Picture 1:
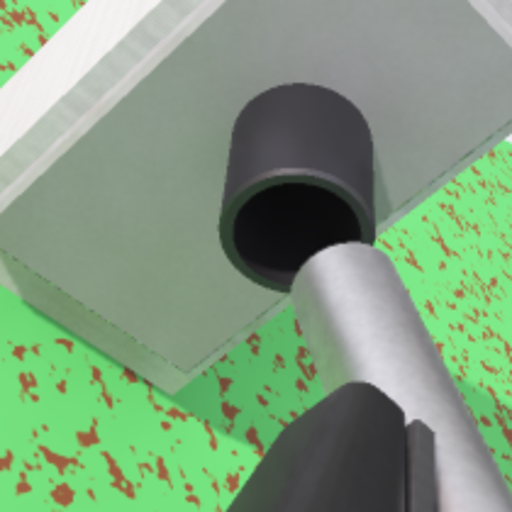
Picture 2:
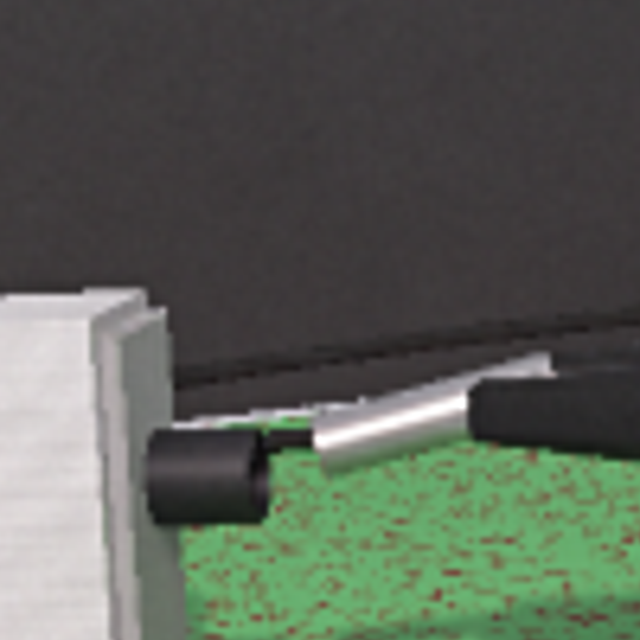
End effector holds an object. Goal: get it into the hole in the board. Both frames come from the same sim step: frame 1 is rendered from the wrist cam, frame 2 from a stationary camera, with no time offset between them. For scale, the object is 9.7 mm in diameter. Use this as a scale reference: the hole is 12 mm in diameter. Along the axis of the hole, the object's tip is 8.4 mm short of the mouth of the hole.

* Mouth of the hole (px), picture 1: (297, 236)
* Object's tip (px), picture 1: (344, 289)
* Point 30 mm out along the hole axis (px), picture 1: (284, 475)
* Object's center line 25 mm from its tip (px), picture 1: (432, 486)
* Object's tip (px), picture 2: (319, 447)
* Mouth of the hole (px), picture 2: (261, 475)
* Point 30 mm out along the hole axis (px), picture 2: (461, 469)
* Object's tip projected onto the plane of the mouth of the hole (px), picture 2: (264, 449)
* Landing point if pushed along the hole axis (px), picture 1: (344, 233)
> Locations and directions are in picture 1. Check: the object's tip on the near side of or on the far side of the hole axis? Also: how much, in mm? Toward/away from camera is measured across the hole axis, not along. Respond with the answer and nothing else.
Near side, 0.5 mm
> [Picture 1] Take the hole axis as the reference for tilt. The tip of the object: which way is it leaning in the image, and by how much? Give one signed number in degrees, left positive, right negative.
15°
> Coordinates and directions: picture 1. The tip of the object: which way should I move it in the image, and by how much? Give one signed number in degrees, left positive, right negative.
-15°
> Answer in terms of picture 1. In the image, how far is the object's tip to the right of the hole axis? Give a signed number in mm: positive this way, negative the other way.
+4.4
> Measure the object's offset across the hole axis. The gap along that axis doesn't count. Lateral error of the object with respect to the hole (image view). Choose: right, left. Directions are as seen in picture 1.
Right
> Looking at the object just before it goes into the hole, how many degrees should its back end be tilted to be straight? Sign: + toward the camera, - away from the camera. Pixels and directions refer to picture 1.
-3°
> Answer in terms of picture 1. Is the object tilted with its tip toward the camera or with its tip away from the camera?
It's tilted 3° with its tip away from the camera.
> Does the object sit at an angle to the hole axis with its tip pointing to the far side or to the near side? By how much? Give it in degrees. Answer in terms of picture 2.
Near side, 7°
